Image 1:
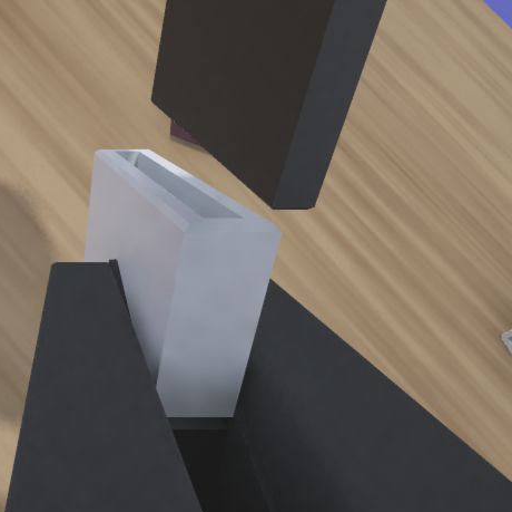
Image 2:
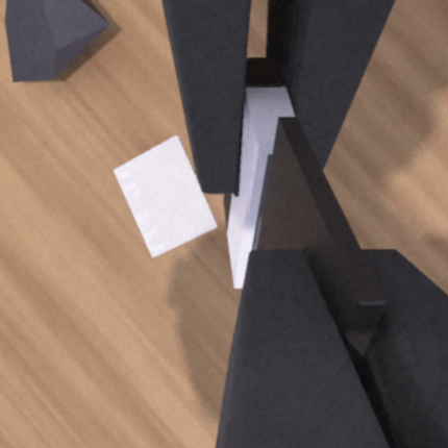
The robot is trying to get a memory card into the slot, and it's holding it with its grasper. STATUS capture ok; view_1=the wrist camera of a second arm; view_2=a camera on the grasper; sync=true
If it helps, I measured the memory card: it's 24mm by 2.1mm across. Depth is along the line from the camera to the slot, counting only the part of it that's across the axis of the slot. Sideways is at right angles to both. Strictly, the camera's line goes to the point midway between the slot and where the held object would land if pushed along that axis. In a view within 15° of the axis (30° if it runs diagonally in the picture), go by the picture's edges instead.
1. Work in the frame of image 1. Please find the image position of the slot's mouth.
(163, 176)

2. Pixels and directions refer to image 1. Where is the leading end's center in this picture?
(210, 142)

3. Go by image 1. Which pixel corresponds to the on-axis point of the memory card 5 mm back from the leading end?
(228, 60)

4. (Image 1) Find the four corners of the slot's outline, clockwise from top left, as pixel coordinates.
(114, 151), (139, 151), (243, 218), (203, 218)

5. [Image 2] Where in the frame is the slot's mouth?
(263, 226)

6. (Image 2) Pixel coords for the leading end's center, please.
(271, 205)

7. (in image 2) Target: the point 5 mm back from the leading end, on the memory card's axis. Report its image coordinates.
(278, 227)

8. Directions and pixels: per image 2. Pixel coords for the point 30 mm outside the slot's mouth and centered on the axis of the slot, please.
(299, 408)

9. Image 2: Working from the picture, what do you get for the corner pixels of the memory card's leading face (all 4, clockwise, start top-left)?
(277, 115), (295, 115), (266, 275), (252, 275)

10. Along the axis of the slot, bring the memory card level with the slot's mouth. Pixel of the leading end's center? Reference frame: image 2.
(267, 188)

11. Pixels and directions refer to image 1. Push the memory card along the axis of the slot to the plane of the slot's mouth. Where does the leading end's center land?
(199, 197)

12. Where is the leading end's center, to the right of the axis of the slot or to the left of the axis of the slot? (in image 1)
Right

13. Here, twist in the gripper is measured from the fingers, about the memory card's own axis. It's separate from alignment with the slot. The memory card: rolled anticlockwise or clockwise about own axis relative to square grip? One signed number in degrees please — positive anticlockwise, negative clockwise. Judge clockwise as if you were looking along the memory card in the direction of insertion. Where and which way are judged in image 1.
0

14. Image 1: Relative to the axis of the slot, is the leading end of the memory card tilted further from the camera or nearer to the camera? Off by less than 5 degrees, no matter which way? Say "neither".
Further

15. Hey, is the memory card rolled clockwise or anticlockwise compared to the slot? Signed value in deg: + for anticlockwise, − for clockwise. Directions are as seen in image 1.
-1

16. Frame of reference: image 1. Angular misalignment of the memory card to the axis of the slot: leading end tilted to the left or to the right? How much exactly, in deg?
2 degrees left

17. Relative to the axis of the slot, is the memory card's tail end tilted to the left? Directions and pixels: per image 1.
No

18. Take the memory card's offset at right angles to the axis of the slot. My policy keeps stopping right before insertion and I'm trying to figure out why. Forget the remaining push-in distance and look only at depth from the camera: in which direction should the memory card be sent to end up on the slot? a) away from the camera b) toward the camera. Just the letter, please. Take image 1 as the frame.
a

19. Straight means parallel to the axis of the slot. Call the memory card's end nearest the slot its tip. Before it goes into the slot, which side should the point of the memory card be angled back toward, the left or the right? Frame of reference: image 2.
It should be angled back toward the right.

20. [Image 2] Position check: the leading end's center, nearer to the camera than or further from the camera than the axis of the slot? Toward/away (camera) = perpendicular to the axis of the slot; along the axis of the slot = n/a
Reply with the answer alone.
Nearer

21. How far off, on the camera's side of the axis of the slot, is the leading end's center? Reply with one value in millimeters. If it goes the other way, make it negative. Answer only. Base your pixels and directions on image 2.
6.7
